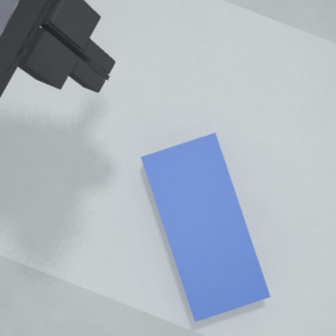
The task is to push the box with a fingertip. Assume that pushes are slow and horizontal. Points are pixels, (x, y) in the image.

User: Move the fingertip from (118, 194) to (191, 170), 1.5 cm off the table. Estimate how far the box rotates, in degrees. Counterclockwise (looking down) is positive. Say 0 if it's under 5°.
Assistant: -28
